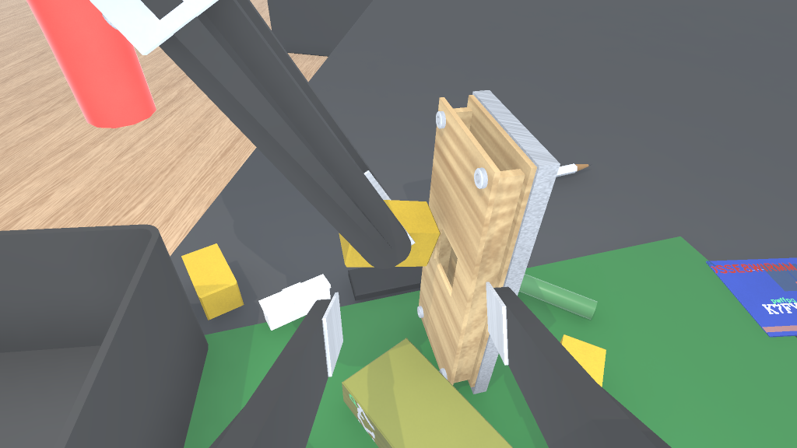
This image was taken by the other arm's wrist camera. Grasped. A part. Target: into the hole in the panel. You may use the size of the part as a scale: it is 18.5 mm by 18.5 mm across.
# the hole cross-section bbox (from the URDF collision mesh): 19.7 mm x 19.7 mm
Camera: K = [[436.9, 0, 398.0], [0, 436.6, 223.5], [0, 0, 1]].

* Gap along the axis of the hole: 3 mm
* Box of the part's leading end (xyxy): [417, 204, 440, 263]
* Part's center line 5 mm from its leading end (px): (416, 233)
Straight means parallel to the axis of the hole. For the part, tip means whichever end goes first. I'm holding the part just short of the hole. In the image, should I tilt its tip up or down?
Up
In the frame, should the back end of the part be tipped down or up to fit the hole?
down
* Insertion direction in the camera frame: [0.97, -0.14, 0.21]
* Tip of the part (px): (428, 233)
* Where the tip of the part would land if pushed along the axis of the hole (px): (434, 232)
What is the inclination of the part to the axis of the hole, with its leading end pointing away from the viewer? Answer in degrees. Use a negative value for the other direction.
7.9
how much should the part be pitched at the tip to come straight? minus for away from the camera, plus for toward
+7.9°
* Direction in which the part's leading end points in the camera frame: [0.94, 0.02, 0.33]
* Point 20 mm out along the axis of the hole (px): (394, 266)
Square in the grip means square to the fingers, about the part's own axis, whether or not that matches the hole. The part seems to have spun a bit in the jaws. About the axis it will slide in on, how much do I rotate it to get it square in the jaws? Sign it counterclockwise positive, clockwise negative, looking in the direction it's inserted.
10.1°
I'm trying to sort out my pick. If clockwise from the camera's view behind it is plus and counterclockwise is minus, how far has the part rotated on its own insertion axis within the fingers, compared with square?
10.1°
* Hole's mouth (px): (444, 258)
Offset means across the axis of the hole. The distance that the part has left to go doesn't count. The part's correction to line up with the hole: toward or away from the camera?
Toward
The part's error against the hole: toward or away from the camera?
Away
